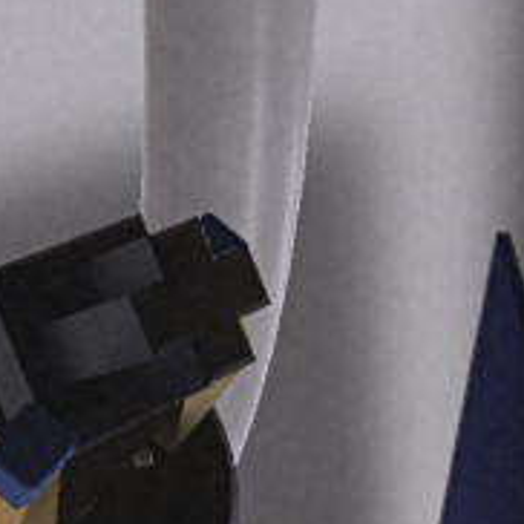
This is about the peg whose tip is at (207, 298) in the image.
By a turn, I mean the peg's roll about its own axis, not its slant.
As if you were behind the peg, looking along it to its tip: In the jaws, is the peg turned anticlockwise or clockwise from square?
Anticlockwise
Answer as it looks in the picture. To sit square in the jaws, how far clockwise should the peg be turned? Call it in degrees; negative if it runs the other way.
-20
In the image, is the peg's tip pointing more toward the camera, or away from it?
Toward
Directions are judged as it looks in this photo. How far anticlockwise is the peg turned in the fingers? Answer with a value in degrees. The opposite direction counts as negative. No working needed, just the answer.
-20
